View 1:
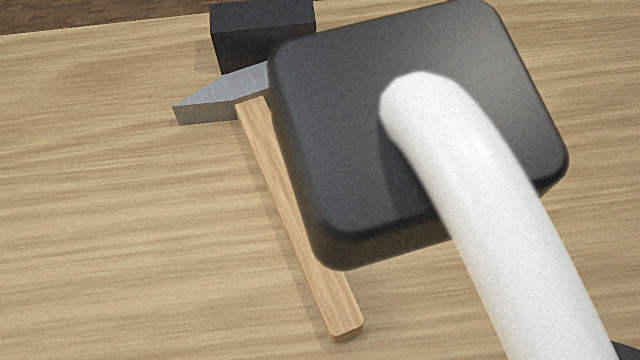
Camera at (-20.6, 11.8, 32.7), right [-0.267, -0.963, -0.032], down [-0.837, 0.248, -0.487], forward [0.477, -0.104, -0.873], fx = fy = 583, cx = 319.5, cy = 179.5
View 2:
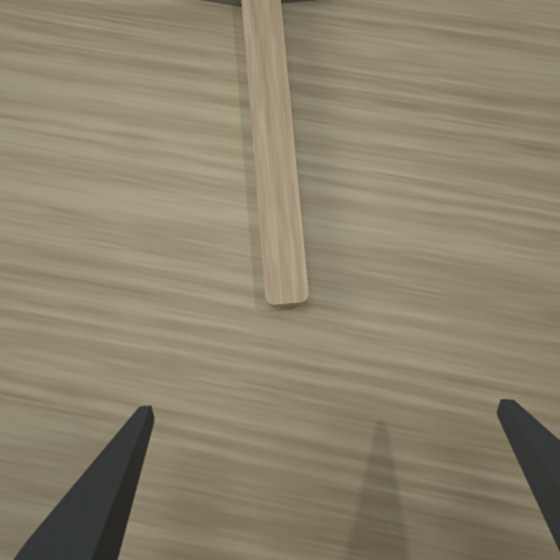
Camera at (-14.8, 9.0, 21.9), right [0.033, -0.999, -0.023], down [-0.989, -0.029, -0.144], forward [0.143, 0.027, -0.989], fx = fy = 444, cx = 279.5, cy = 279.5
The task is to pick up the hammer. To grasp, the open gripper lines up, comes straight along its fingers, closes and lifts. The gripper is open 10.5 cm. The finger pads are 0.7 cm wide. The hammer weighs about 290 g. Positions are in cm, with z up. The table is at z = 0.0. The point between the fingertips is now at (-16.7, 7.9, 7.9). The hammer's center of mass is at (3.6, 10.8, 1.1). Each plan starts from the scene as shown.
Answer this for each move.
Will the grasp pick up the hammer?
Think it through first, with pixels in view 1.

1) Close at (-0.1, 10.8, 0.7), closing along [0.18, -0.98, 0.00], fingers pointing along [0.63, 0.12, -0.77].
Open fingertips: (190, 182) and (338, 120)
Their height above the table: 0.7 cm
Way in: clear.
The fingers overlap it by 1.6 cm from their tips.
Width at the pads: 2.0 cm
Once gripped, the pads press on it head-on.
Weight: about 290 g
Center of mass: (253, 103)
The pads can hold that.
Answer: Yes.

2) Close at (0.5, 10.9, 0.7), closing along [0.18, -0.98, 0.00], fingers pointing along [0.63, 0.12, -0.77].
Open fingertips: (187, 176) and (334, 114)
Their height above the table: 0.7 cm
Way in: clear.
The fingers overlap it by 1.5 cm from their tips.
Width at the pads: 2.0 cm
Once gripped, the pads press on it head-on.
Weight: about 290 g
Center of mass: (253, 103)
The pads can hold that.
Answer: Yes.
